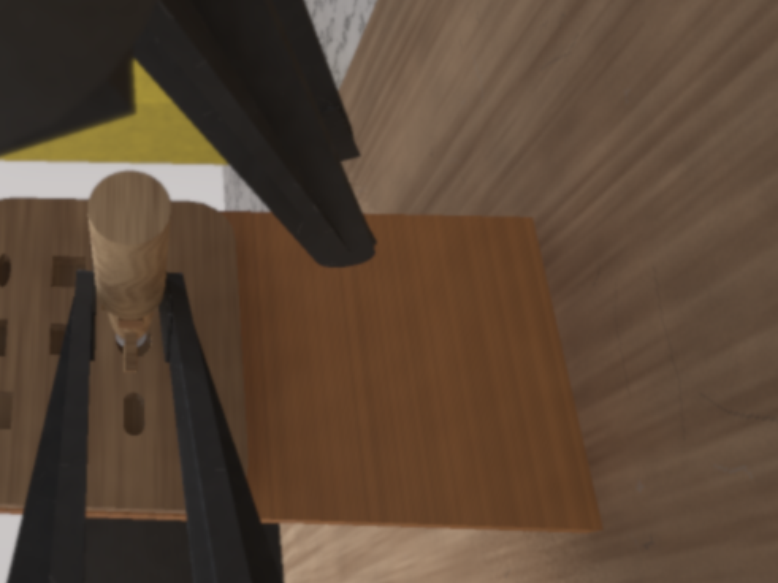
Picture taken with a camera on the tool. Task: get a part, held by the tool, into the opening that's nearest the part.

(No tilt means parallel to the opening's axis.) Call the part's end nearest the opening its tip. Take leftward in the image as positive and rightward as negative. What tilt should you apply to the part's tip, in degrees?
3°
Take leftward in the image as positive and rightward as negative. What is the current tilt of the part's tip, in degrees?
-3°
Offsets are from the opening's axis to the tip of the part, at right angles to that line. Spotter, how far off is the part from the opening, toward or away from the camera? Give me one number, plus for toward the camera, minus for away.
+1 mm
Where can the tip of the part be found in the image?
(130, 333)
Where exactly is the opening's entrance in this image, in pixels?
(133, 340)
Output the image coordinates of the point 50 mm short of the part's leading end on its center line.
(129, 253)
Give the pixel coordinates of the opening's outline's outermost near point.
(131, 357)
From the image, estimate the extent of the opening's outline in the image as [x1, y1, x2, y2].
[117, 324, 150, 357]
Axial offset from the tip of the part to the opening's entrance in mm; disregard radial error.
9 mm
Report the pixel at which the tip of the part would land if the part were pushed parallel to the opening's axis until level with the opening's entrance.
(129, 344)
